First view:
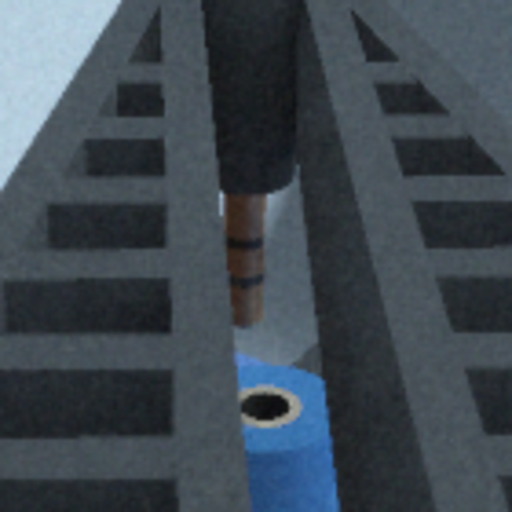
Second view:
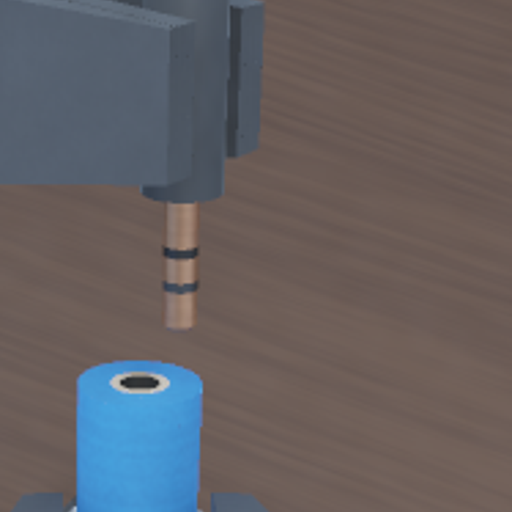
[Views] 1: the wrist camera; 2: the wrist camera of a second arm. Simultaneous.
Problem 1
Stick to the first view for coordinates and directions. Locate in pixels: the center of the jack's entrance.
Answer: (264, 406)
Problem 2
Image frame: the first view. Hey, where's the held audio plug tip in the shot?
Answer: (242, 320)
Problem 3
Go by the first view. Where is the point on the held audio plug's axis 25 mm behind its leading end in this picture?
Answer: (247, 49)
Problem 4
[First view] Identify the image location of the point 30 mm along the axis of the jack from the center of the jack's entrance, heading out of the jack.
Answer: (264, 82)
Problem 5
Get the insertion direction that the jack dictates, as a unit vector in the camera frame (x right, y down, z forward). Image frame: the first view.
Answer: [0.02, 0.92, 0.38]
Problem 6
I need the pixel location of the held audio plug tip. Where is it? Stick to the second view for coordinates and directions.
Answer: (179, 327)
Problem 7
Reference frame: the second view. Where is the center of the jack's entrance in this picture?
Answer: (139, 382)
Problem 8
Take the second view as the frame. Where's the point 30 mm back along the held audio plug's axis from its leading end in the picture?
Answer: (185, 22)
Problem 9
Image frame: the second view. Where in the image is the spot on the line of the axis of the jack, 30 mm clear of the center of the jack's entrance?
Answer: (146, 87)
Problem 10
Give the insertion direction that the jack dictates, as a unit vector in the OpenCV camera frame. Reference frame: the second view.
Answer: [0.00, 0.91, 0.42]
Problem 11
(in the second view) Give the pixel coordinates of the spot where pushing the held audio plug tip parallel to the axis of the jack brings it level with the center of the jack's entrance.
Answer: (177, 385)
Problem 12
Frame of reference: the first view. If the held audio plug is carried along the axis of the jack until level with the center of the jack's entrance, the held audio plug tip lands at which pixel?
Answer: (243, 383)
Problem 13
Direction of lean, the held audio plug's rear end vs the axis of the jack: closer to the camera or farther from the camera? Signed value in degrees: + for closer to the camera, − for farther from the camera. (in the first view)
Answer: 0
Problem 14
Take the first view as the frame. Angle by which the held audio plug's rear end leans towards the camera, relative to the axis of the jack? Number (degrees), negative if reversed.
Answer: 0
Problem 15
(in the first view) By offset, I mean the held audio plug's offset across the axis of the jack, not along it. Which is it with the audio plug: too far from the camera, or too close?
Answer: Too far from the camera, 3.4 mm.
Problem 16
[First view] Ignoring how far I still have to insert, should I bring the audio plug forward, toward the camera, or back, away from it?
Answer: I should bring it forward.
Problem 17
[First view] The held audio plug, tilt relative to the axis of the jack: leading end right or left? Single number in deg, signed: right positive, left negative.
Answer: -1
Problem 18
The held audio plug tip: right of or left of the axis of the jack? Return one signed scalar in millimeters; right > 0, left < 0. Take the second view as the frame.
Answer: +3.8
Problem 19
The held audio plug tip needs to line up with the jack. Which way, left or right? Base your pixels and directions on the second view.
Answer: Left
